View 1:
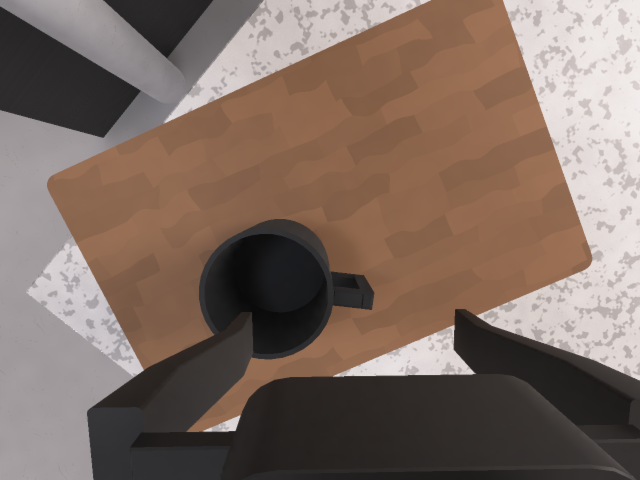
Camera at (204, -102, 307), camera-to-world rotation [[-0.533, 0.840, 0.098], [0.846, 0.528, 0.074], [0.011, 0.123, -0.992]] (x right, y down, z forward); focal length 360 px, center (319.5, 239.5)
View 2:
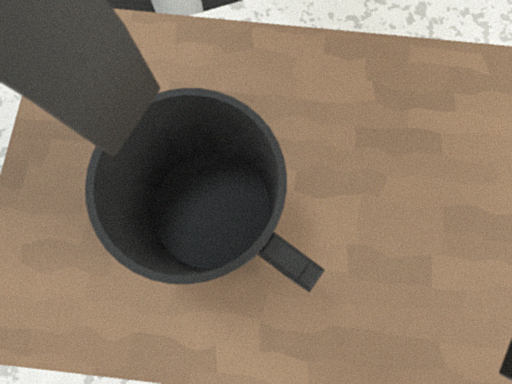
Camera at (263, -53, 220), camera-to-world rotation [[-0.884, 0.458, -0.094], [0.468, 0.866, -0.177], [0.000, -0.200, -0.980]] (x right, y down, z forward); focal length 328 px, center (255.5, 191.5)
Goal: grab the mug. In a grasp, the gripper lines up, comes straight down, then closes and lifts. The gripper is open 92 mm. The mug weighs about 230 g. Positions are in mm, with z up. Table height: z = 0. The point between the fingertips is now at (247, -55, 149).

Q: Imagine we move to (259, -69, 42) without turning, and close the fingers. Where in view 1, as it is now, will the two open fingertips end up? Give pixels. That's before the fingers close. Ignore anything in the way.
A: (253, 282) and (375, 280)

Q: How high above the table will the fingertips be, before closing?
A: 42 mm

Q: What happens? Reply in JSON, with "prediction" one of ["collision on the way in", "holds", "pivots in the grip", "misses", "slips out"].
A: {"prediction": "holds"}

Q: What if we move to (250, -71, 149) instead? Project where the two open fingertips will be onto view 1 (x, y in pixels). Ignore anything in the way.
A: (219, 320) and (422, 317)

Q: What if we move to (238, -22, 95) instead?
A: (322, 314) and (473, 312)
